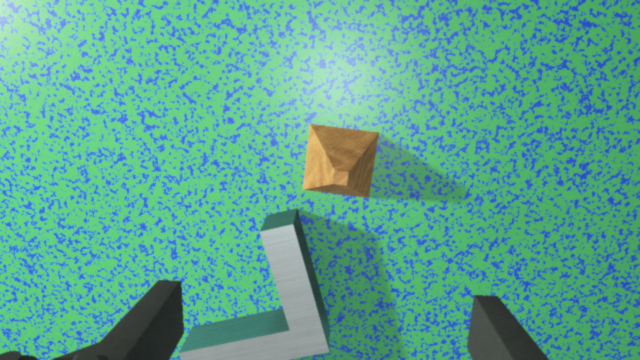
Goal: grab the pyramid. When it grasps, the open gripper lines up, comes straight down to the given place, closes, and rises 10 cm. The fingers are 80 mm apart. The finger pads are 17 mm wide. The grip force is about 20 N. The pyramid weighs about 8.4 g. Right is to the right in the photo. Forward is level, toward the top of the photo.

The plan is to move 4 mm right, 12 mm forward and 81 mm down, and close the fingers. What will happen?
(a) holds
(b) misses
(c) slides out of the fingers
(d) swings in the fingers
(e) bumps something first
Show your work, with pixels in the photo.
Open fingertips: (248, 187) and (427, 195)
Their height above the table: 23 mm
Way in: clear.
The fingers overlap it by 8 mm from their tips.
Width at the pads: 12 mm
Once gripped, the pads press on it about 25° from head-on.
Weight: about 8.4 g
Center of mass: (340, 166), 4 mm horizontally from the middle of where it's gripped
The pads can hold that.
Answer: a

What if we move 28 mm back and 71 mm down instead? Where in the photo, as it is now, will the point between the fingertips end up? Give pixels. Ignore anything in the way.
(328, 281)
